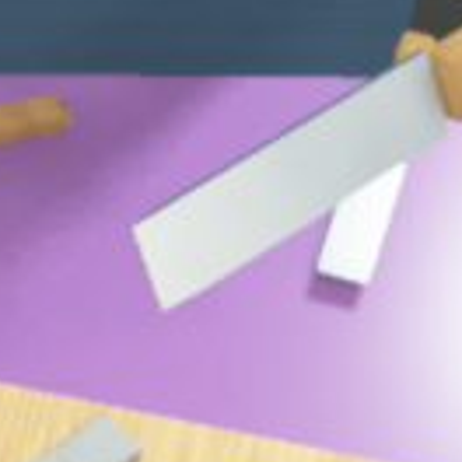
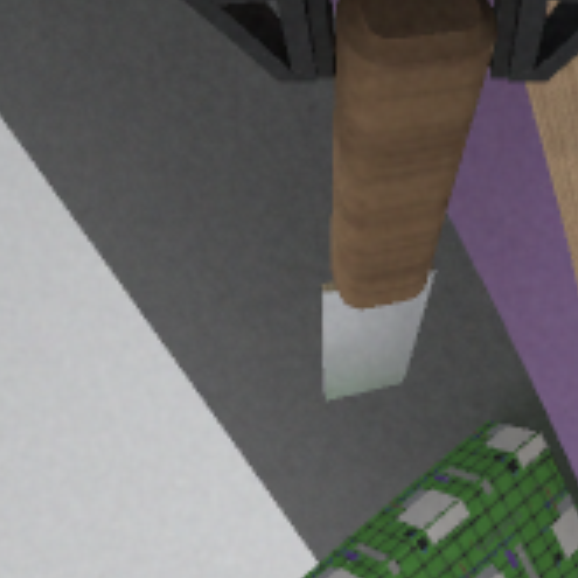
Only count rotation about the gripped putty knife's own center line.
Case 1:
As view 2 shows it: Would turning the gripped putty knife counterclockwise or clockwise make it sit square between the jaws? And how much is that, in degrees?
clockwise, 15°
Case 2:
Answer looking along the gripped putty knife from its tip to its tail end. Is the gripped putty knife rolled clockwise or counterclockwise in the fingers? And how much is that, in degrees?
clockwise, 15°
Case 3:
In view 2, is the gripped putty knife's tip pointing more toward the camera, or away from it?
away
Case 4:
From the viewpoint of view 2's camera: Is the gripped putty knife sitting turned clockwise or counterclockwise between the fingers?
counterclockwise
